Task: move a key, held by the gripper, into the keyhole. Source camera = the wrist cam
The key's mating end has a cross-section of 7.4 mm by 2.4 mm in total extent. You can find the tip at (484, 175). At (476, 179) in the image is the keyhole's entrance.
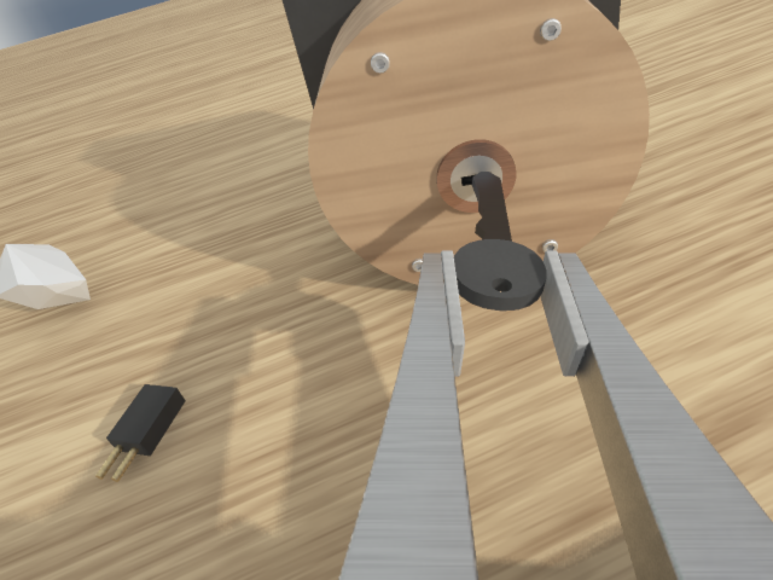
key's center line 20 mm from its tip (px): (490, 220)
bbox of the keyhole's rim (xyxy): [460, 172, 491, 186]
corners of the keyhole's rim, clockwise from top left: (460, 177), (491, 172), (491, 181), (461, 186)
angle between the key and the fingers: 4.1°
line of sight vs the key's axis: 30.3°
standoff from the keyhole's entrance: 1.3 mm
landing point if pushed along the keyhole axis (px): (483, 173)
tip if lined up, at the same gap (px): (477, 181)
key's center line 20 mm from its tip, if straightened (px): (495, 219)

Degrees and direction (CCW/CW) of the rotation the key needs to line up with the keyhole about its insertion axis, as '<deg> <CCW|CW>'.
10.9 CCW

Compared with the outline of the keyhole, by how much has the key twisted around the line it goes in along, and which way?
Clockwise, 10.9°.

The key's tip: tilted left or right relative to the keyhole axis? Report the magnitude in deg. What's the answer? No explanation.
3.1° right

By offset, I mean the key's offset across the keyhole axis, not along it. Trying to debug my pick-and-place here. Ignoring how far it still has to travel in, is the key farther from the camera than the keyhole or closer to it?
Closer

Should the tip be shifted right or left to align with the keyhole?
left

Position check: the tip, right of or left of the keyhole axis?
right
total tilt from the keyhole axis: 3.1°
